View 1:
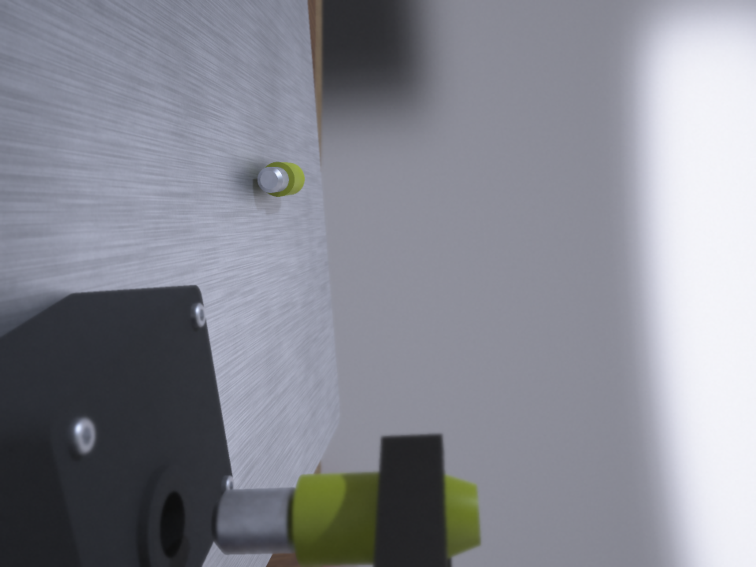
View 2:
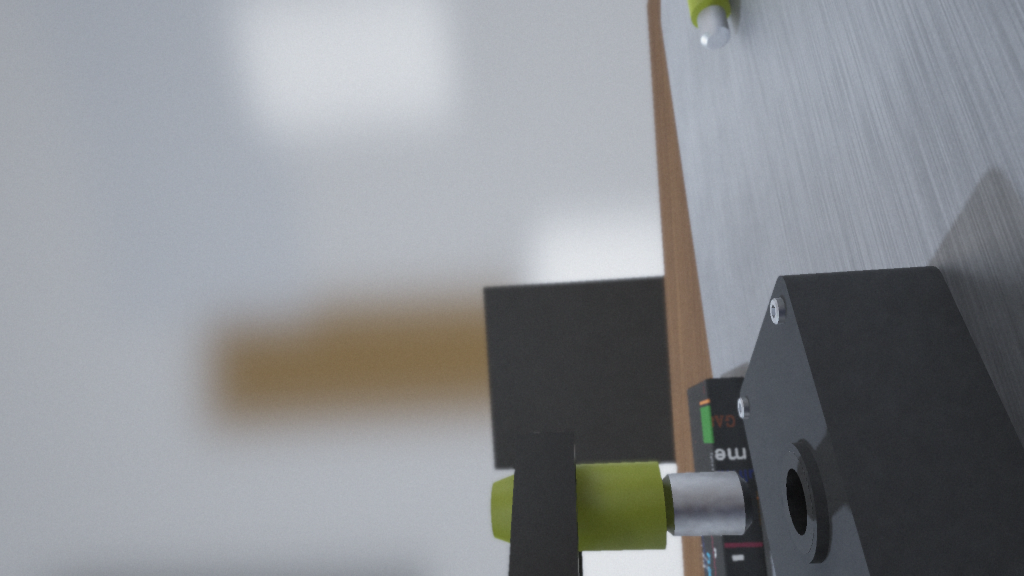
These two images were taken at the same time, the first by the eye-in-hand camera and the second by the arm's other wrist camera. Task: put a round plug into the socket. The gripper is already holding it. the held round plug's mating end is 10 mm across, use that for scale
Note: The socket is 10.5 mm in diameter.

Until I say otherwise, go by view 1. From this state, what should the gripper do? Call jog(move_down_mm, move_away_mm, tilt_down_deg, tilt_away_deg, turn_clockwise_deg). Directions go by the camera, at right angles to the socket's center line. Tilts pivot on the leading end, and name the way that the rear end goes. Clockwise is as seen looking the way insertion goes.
jog(0.1, -0.1, 0, 0, 0)
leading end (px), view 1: [218, 522]
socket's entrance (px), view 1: [172, 524]
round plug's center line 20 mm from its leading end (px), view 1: [339, 518]
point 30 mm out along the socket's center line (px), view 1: [353, 518]
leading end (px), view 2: [747, 502]
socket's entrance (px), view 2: [796, 501]
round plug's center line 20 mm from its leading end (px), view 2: [624, 505]
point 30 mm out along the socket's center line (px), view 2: [611, 506]
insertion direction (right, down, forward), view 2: [0.99, -0.06, -0.10]
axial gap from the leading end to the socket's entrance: 0.0078 m
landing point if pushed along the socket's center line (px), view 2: [796, 500]
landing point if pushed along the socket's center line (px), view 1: [172, 523]
